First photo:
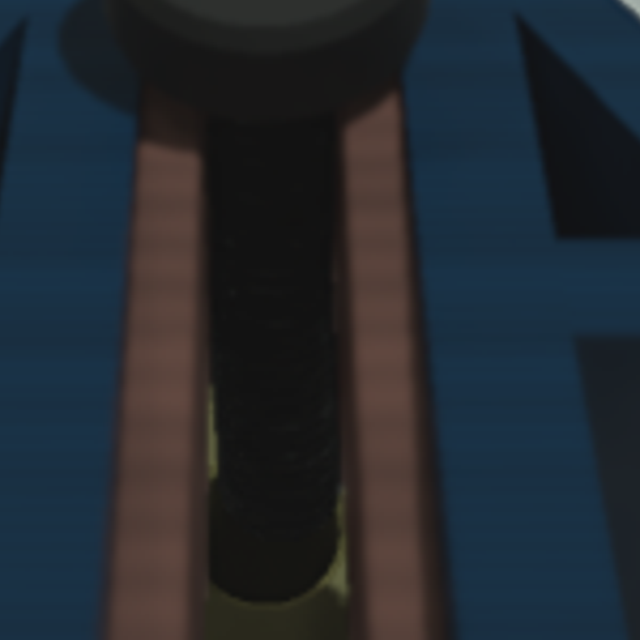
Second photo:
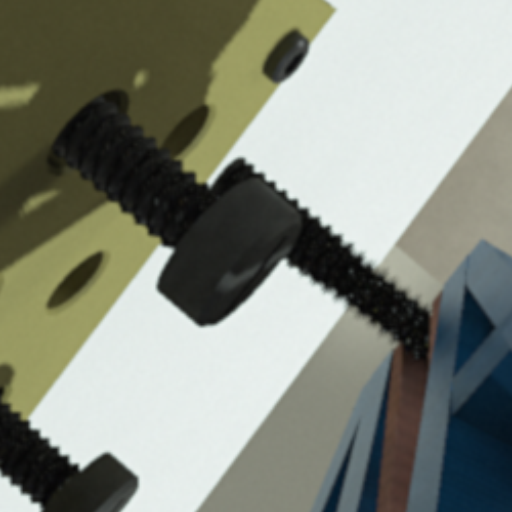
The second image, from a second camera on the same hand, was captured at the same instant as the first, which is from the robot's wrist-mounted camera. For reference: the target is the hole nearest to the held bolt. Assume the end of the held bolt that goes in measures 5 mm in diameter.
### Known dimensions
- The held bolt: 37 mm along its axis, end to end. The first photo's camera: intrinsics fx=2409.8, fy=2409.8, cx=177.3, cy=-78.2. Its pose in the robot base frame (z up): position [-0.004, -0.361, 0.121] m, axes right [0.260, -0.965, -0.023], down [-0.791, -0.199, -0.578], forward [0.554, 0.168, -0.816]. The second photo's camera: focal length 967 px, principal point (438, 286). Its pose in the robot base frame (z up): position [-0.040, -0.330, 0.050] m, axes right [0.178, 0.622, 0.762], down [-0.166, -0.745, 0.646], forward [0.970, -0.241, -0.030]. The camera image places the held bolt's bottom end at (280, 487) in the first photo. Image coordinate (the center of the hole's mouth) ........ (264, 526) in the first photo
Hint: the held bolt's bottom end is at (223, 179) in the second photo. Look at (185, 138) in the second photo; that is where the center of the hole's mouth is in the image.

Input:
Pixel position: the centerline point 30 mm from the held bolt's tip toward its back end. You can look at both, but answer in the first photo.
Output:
(268, 55)
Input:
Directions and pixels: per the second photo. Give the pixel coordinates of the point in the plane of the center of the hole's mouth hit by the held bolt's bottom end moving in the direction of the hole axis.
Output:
(181, 144)
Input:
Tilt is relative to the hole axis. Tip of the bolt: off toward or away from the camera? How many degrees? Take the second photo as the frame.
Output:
Toward, 2°
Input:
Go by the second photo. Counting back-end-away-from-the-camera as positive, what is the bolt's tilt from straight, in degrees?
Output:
2 degrees
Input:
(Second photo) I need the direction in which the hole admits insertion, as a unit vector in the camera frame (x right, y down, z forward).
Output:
[-0.76, -0.65, 0.03]
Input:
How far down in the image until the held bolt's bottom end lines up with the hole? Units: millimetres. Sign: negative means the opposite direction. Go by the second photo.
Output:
-0.5
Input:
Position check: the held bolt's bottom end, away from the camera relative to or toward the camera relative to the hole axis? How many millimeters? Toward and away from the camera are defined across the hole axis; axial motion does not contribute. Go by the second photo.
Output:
Away, 0.3 mm
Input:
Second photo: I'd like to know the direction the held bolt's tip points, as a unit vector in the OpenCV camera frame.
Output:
[-0.79, -0.61, 0.00]
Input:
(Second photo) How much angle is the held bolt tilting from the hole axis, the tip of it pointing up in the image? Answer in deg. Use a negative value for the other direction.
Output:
-3
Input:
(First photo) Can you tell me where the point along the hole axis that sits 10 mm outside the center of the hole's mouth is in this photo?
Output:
(266, 428)
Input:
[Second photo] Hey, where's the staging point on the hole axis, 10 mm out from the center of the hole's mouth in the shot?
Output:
(281, 220)
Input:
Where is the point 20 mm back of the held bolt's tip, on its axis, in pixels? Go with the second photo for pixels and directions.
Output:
(424, 334)
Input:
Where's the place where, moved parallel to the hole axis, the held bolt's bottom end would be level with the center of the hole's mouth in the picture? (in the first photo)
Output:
(279, 528)
